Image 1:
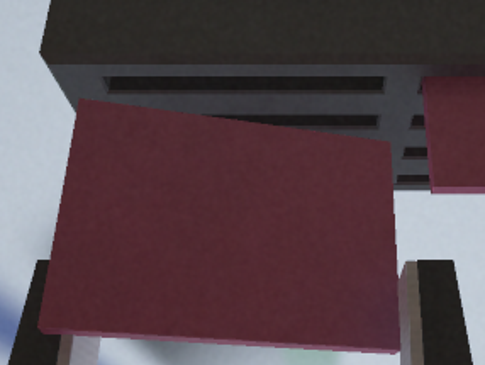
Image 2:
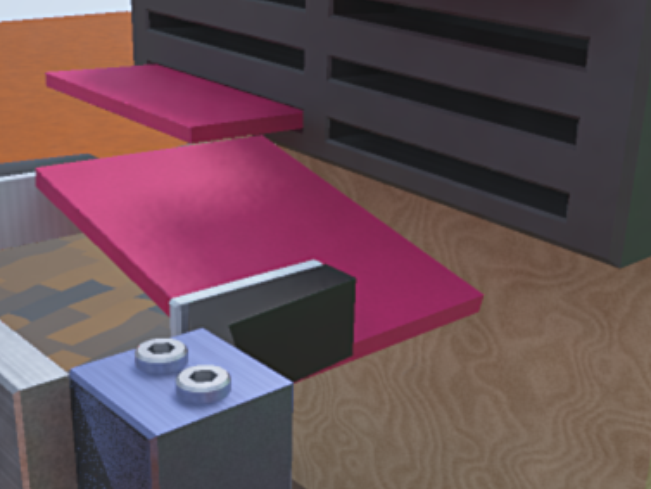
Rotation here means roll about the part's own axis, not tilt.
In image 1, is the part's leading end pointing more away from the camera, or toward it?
Away
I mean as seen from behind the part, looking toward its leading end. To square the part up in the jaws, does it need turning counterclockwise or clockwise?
Counterclockwise
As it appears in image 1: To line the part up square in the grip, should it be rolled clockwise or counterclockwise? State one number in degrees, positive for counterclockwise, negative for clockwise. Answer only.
13
